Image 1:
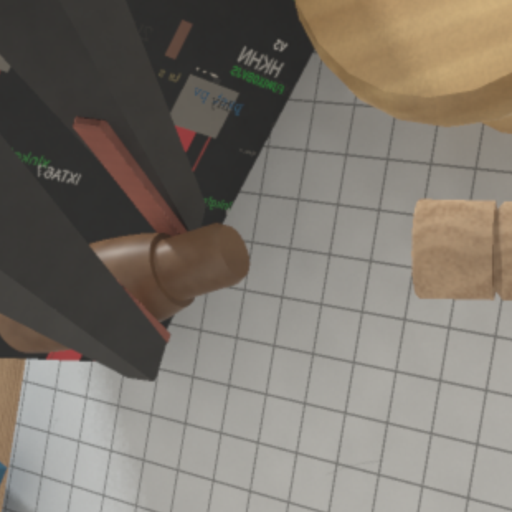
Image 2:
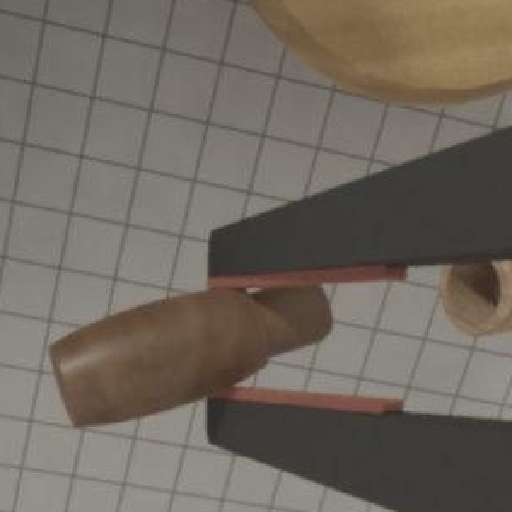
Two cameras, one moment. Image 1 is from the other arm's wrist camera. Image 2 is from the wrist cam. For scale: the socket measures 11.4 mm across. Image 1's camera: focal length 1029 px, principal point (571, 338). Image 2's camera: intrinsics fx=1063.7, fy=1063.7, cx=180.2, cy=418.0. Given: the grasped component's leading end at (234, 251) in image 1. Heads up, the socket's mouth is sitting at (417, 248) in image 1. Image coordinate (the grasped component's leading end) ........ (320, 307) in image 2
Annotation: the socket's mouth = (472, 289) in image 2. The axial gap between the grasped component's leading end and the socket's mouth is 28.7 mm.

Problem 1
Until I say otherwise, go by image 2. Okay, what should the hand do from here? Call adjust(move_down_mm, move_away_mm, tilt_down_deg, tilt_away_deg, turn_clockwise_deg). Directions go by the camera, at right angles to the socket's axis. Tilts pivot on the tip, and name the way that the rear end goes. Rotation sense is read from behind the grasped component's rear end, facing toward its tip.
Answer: adjust(0.4, -2.9, -9, -19, 0)
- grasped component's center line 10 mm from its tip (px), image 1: (178, 268)
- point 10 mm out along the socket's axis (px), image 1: (352, 247)
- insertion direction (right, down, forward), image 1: [1.00, 0.02, 0.03]
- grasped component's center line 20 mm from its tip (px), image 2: (193, 346)
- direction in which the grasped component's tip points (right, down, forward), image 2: [0.93, -0.30, 0.19]
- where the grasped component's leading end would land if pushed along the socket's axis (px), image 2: (459, 288)
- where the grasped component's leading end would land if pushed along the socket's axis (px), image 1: (419, 255)

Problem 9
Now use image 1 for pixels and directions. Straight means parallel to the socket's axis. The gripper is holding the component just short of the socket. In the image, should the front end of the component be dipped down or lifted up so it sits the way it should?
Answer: down

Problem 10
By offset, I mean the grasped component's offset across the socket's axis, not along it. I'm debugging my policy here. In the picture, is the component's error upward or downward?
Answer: Downward

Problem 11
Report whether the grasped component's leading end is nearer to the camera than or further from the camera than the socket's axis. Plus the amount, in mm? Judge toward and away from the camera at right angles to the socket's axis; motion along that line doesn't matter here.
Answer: 2.7 mm further

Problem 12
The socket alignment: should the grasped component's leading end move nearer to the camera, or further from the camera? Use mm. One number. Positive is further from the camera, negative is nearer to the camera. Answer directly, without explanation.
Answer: -2.7
